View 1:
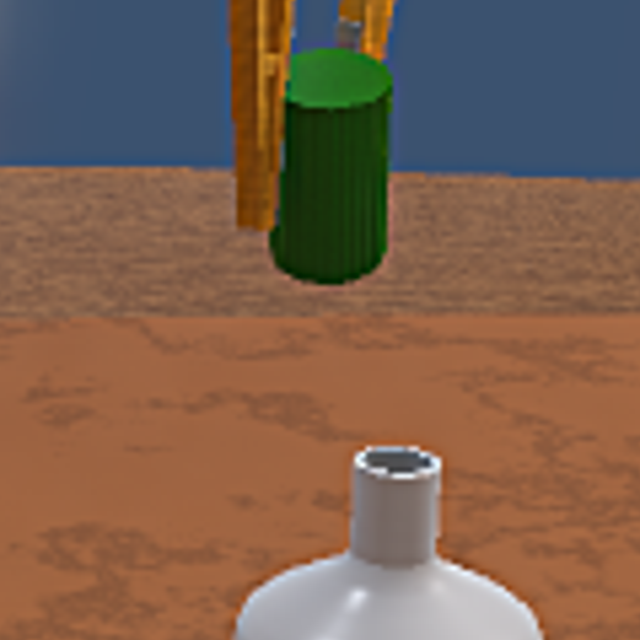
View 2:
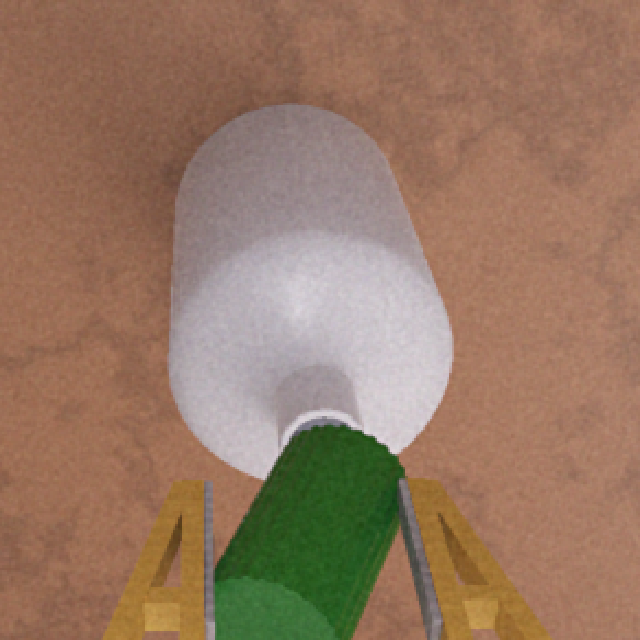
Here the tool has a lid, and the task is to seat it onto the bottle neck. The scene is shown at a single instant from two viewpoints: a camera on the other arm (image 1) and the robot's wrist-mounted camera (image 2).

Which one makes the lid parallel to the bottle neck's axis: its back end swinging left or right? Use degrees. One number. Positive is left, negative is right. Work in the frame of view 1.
-3

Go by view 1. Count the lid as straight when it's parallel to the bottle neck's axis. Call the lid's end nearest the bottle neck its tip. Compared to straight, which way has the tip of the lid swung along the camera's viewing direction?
Away from the camera

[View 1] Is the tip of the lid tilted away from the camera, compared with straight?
Yes

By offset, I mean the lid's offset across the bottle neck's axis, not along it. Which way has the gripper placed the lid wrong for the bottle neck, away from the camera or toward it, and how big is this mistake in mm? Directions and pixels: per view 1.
Away from the camera, 5.1 mm.
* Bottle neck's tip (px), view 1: (397, 460)
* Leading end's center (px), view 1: (328, 250)
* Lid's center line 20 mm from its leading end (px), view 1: (329, 140)
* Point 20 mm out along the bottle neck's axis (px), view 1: (405, 338)
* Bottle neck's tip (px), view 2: (323, 448)
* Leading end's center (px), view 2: (343, 481)
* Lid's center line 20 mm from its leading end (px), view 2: (295, 578)
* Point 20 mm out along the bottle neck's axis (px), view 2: (334, 518)
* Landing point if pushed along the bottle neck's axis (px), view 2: (323, 370)
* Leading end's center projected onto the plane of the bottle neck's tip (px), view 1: (317, 445)

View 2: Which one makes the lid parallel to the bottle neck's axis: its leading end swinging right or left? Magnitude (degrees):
23° left

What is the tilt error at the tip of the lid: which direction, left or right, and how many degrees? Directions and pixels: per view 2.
Right, 23°

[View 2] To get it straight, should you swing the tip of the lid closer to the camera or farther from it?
farther

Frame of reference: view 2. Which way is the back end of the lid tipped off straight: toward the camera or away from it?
The back end is tipped away from the camera.

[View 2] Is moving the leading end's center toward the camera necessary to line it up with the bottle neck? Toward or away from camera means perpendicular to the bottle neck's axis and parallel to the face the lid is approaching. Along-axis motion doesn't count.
No

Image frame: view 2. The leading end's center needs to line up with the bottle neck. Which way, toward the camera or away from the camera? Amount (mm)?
13.8 mm away
